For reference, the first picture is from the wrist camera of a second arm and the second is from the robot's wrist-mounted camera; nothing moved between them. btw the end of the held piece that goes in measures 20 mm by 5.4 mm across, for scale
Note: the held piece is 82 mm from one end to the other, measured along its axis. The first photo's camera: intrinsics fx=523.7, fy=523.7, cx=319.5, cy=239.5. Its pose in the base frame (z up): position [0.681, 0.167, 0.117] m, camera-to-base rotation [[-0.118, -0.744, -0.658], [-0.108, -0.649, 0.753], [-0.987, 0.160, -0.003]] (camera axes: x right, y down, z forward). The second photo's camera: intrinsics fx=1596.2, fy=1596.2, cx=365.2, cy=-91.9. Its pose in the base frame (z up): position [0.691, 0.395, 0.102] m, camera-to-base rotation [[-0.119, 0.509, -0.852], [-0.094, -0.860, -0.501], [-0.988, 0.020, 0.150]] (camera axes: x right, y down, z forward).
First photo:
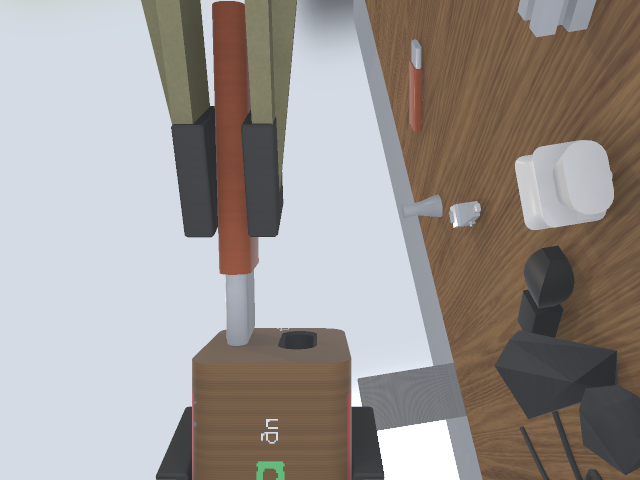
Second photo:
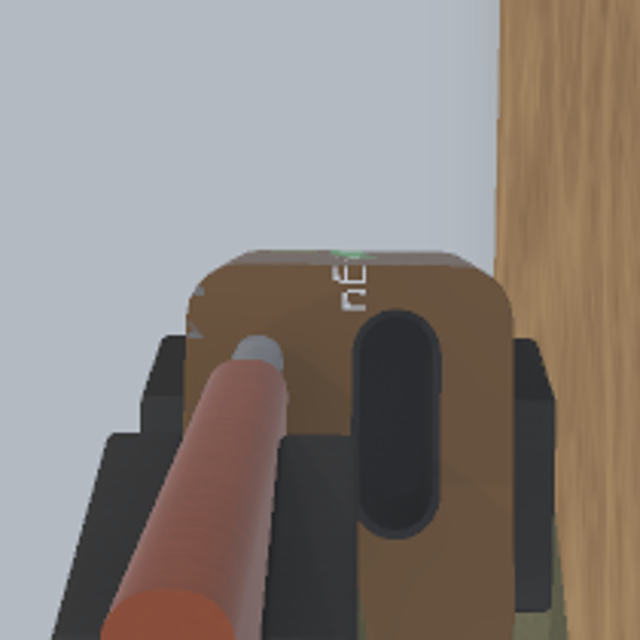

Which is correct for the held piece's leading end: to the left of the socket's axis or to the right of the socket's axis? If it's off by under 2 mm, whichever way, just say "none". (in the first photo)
Left
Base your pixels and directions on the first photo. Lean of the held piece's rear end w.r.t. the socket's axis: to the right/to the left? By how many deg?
Left, 1°
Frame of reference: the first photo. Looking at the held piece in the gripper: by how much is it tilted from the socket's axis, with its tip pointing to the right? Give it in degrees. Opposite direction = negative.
1
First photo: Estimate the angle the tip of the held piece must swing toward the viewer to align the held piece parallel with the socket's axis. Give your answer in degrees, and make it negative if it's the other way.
6
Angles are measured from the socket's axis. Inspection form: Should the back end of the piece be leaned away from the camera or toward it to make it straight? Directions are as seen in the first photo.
The back end should be leaned 6° away from the camera.
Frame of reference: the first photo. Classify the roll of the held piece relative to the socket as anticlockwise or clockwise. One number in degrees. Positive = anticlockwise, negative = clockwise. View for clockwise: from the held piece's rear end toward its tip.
0
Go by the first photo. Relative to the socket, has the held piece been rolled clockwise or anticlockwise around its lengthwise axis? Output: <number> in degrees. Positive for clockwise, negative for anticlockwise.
0
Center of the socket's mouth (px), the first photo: x=298, y=339
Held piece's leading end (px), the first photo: x=241, y=334
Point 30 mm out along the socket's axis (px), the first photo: x=298, y=228
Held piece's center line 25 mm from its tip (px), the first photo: x=239, y=242
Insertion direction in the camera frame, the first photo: [0.00, 1.00, 0.01]
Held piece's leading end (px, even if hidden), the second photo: x=257, y=425
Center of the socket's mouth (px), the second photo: x=396, y=423
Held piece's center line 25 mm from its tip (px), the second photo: x=240, y=493
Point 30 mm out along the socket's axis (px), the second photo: x=404, y=470
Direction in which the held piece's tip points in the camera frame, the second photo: [0.00, 0.07, 1.00]
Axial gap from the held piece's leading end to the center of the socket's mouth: 1.3 mm
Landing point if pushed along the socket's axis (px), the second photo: x=258, y=424
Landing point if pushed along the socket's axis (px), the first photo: x=241, y=339
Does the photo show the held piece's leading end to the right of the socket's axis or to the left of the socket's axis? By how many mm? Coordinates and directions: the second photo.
Left, 15.2 mm
